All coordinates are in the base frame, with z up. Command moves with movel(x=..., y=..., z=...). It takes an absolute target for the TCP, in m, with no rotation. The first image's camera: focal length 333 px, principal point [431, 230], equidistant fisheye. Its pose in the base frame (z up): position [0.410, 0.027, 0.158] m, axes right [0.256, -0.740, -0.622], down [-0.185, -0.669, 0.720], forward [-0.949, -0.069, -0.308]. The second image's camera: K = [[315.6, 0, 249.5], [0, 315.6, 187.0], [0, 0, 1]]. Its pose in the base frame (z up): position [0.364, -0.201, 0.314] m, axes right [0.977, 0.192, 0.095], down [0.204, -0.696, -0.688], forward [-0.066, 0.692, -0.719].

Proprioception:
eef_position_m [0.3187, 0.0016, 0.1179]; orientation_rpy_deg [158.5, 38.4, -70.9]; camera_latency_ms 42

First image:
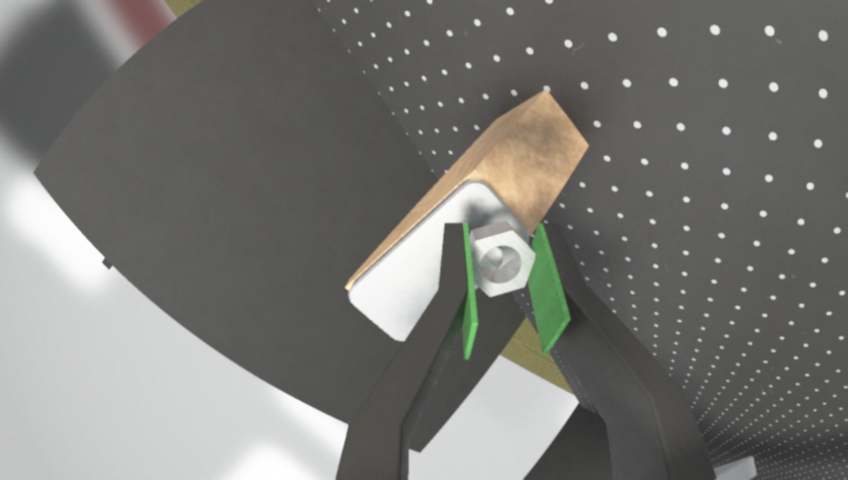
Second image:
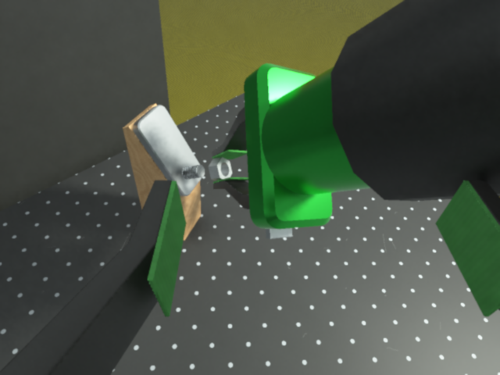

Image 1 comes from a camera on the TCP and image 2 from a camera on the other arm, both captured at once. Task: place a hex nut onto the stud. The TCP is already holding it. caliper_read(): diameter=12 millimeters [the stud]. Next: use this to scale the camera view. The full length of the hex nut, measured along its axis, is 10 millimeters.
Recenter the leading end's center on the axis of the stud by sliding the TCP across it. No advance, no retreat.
movel(x=0.3151, y=-0.0031, z=0.1224)
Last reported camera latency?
42 ms
